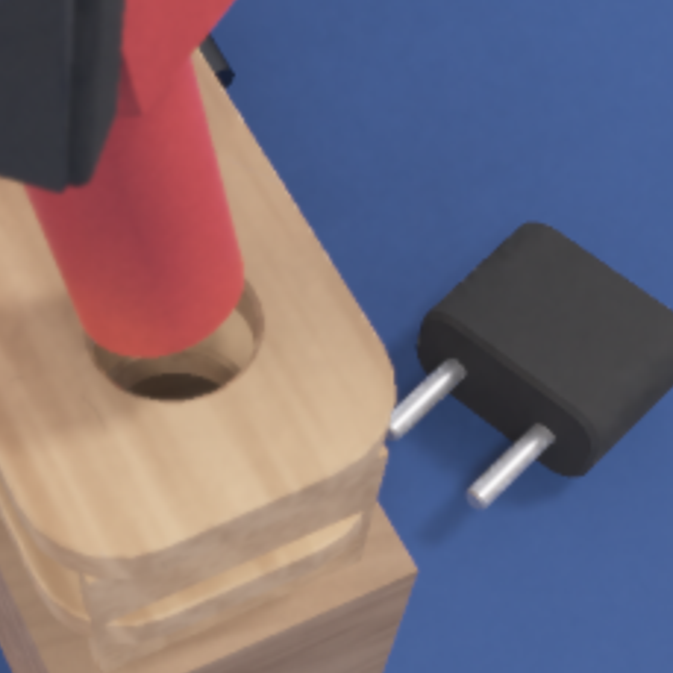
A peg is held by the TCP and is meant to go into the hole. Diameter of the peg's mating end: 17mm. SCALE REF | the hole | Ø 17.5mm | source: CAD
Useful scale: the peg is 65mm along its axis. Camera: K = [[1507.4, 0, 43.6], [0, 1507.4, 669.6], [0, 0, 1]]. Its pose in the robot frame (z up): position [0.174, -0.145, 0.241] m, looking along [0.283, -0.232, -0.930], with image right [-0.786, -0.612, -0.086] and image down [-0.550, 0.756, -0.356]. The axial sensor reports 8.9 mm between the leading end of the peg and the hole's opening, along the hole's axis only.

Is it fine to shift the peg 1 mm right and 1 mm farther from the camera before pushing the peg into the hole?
Not yet. Swing the peg's tail end 11 degrees right and 4 degrees closer to the camera, pivoting on its lower end. Then make that move, and slide it straight in.
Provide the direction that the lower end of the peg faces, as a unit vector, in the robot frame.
[-0.20, -0.06, -0.98]
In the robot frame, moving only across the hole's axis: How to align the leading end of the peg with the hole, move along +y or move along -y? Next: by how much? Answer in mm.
2 mm -y
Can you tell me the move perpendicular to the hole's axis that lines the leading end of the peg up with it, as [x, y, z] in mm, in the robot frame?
[-0.3, -1.9, 0.0]
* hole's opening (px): (173, 325)
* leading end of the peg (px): (158, 285)
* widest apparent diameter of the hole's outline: 168 px
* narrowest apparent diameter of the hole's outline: 142 px
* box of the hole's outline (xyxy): [89, 255, 257, 397]
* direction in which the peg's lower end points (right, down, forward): [0.28, 0.41, 0.87]
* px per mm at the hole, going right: 9.6
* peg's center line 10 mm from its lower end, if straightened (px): (157, 221)
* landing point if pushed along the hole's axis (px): (160, 336)
